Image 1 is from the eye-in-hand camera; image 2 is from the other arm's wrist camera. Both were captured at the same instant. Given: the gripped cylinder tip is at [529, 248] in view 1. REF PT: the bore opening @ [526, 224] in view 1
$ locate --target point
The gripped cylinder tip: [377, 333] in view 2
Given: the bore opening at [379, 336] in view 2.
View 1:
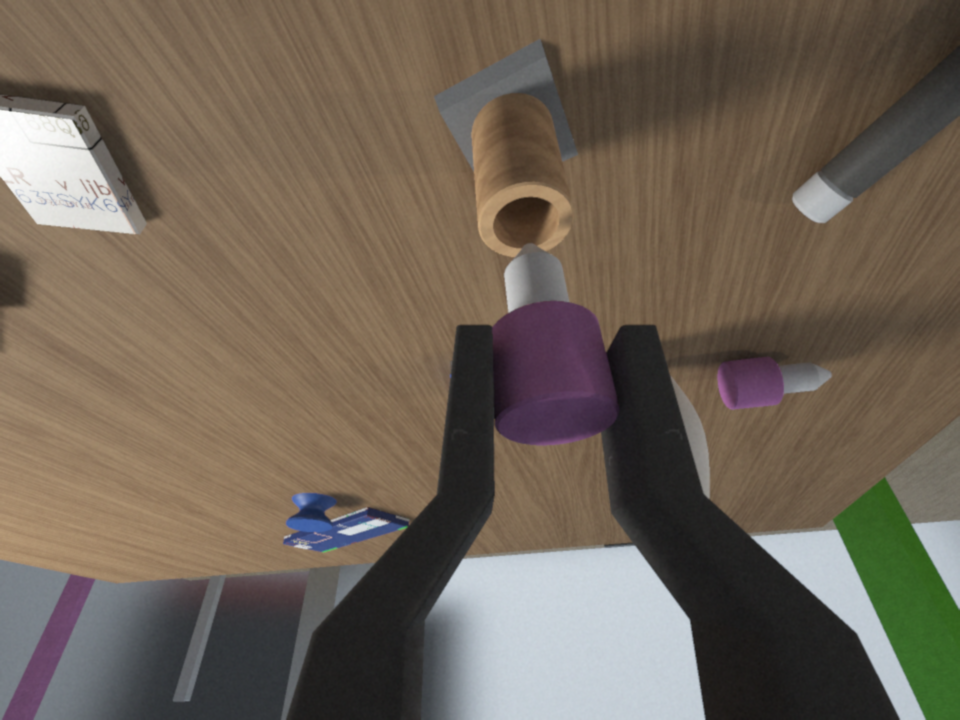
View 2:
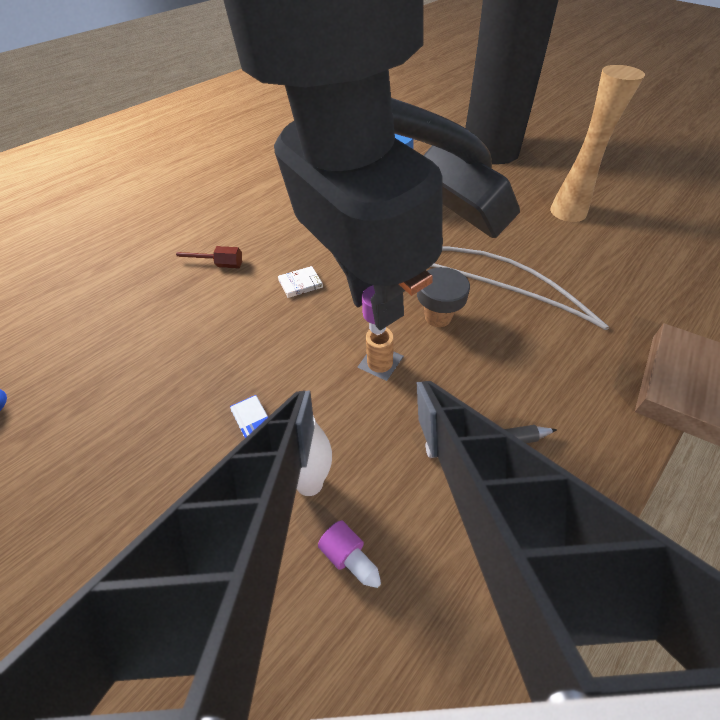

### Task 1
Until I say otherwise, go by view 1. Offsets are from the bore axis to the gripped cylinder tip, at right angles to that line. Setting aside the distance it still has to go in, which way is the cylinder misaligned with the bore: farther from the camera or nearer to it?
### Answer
Farther

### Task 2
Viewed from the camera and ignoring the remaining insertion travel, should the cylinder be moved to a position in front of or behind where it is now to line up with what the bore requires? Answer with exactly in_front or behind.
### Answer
in_front

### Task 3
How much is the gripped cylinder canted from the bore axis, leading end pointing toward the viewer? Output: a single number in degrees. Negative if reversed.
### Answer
0
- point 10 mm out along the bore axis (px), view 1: [531, 260]
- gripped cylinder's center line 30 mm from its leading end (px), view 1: [549, 378]
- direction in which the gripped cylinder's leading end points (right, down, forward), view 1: [-0.06, -0.85, 0.53]
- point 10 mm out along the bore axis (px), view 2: [379, 327]
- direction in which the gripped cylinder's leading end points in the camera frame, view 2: [0.04, 0.58, 0.82]
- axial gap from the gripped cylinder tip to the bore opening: 4.9 mm
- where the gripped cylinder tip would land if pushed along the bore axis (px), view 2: [377, 338]
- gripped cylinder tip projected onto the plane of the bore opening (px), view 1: [526, 231]

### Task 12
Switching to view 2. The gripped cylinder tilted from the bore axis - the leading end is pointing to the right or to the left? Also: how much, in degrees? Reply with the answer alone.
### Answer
0 degrees

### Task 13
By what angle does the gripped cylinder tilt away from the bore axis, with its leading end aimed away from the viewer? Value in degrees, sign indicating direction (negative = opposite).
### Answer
0
